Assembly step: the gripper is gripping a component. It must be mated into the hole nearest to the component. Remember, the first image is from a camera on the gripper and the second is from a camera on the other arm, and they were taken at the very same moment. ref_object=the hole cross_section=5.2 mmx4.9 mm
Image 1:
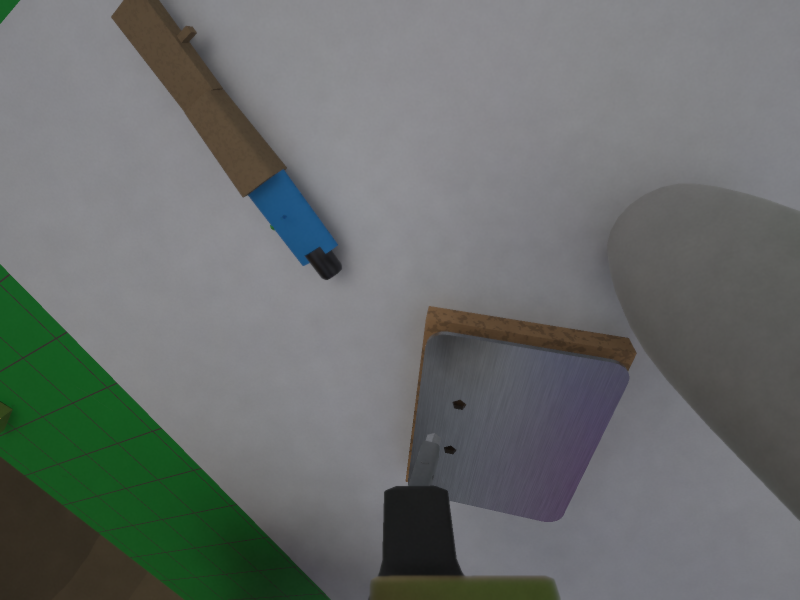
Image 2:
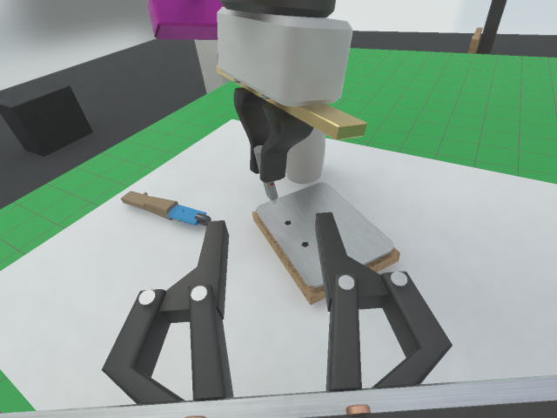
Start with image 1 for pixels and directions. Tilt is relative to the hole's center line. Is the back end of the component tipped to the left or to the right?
left
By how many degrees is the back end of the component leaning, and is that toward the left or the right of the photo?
7°, toward the left.
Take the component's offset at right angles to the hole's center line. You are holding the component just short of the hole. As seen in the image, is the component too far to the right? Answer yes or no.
No
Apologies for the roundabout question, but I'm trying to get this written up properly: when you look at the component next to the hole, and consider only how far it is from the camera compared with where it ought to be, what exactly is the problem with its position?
It's too close to the camera
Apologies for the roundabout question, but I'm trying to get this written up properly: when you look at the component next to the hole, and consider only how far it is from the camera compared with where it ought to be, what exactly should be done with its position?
Move it farther from the camera
